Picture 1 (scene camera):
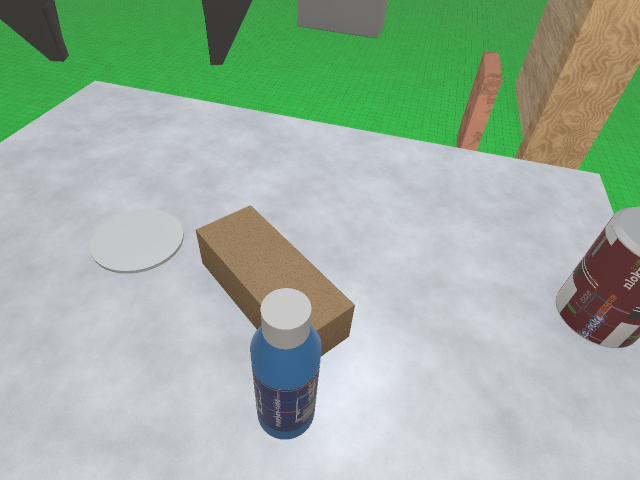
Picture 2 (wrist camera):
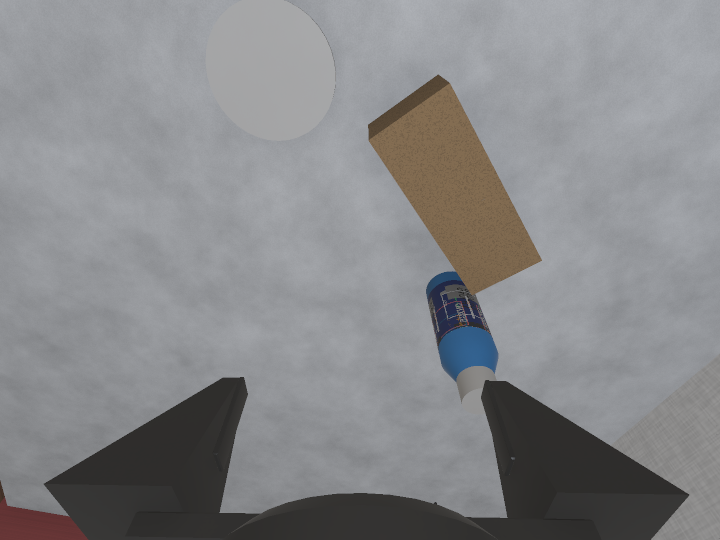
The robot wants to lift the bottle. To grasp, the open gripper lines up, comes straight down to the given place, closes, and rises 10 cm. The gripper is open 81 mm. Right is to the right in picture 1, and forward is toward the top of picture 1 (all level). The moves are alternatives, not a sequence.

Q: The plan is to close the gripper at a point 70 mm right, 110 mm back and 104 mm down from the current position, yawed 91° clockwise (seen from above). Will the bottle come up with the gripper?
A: No.

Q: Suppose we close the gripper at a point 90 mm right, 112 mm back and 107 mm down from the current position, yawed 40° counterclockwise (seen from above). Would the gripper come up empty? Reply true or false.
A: false

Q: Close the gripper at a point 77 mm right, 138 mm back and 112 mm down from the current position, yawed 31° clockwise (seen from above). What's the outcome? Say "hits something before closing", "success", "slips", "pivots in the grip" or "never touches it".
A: never touches it
